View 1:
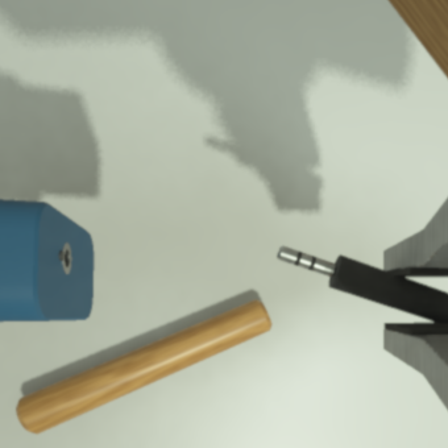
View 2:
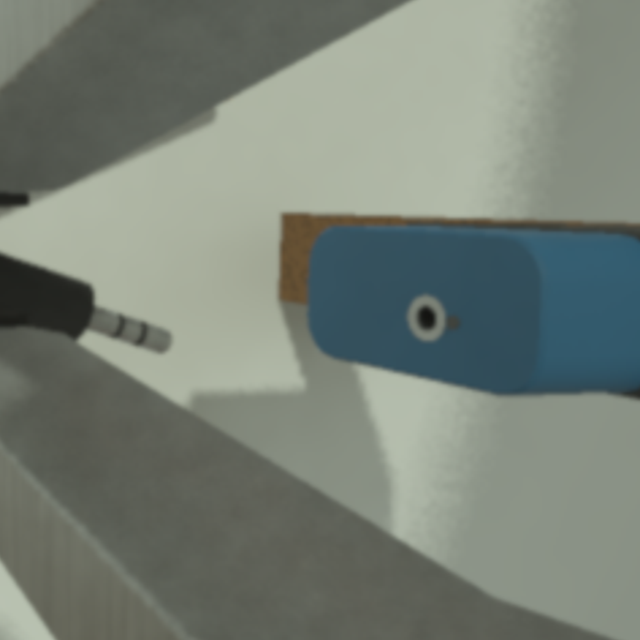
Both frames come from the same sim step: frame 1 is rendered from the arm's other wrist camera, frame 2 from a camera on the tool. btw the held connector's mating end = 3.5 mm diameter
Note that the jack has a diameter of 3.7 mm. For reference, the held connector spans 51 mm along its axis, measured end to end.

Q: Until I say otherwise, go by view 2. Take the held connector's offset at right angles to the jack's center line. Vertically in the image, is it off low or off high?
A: Low

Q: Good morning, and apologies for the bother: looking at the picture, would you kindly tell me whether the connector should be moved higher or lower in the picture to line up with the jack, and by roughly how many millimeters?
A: Higher, by 2.8 mm

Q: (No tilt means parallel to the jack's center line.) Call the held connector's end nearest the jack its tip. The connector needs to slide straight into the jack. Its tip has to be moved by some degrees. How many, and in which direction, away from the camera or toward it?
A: 3.7 degrees, toward the camera.

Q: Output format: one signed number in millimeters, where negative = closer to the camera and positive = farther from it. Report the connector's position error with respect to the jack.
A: -0.8

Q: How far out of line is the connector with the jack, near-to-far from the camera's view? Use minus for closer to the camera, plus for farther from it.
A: -0.8 mm

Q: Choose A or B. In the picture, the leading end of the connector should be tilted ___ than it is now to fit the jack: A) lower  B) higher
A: B

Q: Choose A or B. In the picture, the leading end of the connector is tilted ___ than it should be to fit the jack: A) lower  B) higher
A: A

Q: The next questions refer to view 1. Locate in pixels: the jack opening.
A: (66, 258)

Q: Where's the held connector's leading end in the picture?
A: (278, 251)

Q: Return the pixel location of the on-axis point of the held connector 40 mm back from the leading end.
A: (429, 303)

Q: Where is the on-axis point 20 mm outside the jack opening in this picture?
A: (173, 261)

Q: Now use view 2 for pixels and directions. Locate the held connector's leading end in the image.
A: (166, 342)

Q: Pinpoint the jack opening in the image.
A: (426, 318)

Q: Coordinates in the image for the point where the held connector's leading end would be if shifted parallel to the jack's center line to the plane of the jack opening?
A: (433, 337)

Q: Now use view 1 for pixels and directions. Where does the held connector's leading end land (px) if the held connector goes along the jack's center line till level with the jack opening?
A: (65, 244)

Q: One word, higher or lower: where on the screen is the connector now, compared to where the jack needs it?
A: higher

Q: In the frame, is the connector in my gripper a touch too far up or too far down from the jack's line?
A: up
